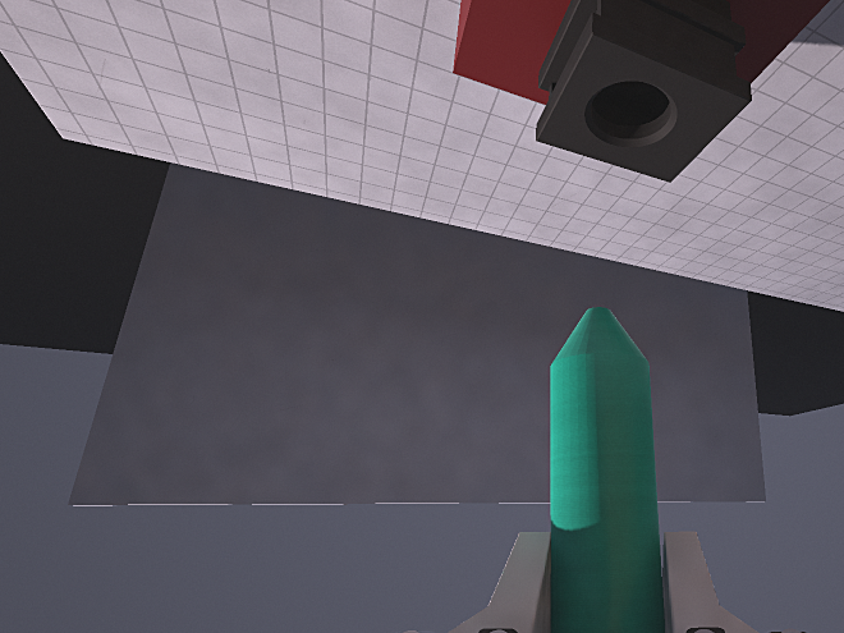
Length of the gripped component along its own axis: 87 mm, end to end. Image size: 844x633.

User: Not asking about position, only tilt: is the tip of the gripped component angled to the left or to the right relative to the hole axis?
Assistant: Left
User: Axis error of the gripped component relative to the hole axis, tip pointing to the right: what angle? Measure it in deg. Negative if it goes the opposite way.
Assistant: -2
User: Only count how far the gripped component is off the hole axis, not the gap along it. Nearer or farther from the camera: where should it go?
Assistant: farther
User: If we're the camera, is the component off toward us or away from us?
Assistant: toward us
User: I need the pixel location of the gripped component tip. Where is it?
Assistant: (598, 311)
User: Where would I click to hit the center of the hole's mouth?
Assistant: (630, 116)
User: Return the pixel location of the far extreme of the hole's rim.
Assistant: (630, 143)
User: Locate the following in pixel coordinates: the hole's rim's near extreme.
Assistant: (631, 86)
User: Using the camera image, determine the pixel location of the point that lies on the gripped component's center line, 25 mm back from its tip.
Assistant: (601, 405)
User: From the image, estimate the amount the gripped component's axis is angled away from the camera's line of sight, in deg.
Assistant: 69°
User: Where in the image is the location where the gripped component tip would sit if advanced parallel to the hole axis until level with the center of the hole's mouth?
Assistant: (599, 92)
